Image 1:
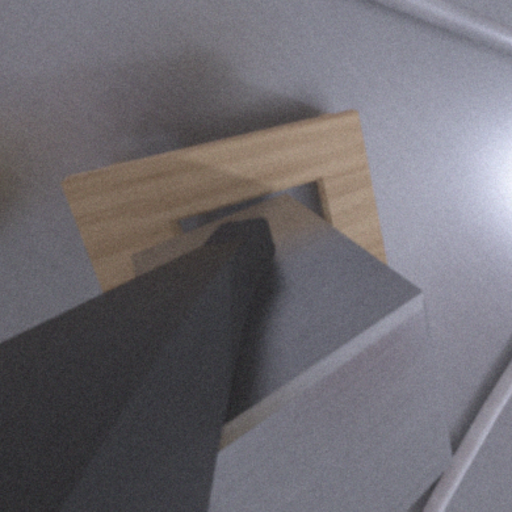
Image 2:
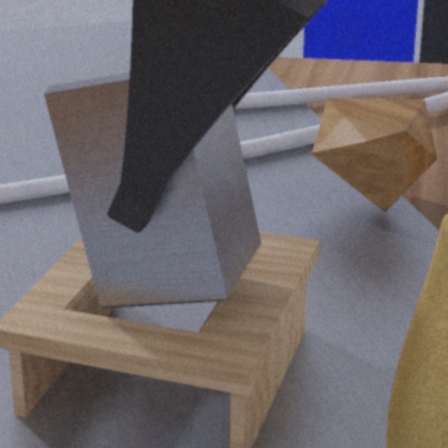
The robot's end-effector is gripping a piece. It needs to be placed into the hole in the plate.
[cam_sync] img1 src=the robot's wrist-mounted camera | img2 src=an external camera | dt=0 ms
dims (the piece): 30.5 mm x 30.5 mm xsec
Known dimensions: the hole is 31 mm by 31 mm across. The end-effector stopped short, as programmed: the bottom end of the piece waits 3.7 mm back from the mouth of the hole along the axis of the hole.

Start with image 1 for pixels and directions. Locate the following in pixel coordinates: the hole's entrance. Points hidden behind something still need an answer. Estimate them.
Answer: (267, 260)
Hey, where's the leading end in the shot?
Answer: (234, 280)
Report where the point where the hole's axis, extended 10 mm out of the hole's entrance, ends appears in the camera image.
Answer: (272, 282)
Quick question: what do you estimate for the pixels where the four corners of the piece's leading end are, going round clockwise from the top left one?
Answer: (139, 254), (280, 198), (307, 299), (183, 370)
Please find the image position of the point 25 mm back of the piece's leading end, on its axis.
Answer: (272, 341)
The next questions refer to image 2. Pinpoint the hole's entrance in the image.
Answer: (154, 287)
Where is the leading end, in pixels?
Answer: (183, 278)
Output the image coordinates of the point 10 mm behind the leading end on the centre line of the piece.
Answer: (174, 239)
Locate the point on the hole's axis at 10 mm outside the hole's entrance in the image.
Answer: (153, 250)
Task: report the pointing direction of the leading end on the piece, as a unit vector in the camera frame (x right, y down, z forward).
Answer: [0.25, 0.93, 0.28]
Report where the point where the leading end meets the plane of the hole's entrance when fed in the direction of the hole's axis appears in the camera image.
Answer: (184, 292)
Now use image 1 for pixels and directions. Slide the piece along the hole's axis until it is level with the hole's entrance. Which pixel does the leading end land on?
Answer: (234, 271)
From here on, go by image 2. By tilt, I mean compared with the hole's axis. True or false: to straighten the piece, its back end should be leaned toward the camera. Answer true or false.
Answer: true
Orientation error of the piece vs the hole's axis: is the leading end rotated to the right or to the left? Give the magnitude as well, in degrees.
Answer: Right, 11.6 degrees
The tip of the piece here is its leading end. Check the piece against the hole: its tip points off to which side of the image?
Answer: Right
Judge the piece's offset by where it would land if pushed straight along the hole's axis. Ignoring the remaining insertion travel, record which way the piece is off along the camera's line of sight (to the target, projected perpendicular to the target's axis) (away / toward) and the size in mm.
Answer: Toward, 2.7 mm
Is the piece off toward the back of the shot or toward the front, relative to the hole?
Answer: Toward the front
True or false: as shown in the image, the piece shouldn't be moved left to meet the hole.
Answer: False
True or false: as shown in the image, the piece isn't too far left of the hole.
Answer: True
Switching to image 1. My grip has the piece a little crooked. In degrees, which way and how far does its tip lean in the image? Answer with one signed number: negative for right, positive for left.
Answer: 13.0°
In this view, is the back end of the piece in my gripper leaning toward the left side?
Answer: No
